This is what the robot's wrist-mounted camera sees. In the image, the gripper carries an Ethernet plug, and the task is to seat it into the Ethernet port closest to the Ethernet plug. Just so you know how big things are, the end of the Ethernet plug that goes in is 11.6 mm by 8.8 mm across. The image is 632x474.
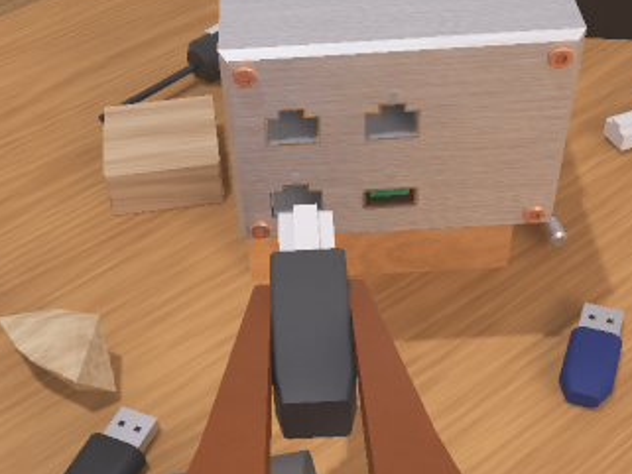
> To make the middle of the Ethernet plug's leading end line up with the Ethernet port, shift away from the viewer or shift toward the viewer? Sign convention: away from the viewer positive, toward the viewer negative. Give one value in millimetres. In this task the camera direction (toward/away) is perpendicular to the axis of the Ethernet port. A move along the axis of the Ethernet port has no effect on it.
-4.0
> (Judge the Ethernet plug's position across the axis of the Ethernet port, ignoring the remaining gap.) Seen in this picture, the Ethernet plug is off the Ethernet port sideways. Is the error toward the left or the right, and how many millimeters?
Toward the right, 1.9 mm
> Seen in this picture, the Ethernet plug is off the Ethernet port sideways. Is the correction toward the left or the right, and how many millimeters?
Toward the left, 1.9 mm
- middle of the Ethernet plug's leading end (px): [305, 223]
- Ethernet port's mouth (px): [292, 131]
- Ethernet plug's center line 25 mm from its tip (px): [310, 305]
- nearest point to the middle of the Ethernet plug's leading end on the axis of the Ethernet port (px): [296, 209]
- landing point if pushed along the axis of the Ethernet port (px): [301, 144]
